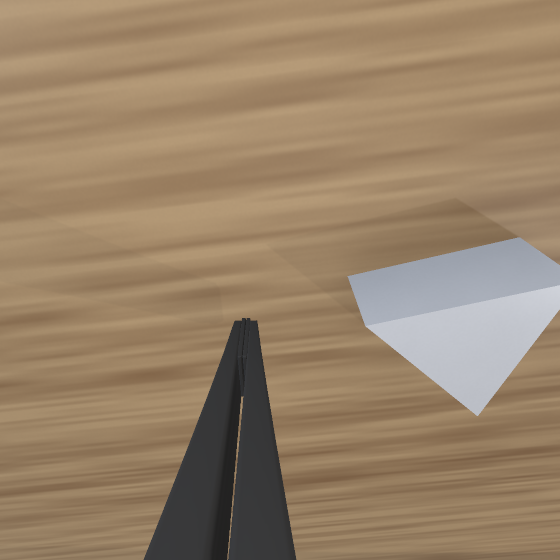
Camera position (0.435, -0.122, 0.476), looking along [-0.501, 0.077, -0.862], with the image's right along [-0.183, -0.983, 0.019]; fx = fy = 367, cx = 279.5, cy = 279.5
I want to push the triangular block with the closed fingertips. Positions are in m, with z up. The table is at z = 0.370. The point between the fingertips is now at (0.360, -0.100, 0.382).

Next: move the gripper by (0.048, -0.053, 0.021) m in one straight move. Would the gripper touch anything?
No.

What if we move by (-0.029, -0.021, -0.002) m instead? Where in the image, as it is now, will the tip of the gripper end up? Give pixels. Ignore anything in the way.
(321, 385)

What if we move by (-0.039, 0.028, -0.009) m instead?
(202, 406)

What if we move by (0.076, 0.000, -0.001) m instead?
(171, 76)

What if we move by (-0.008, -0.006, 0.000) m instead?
(270, 353)

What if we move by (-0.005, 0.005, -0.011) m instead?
(239, 330)
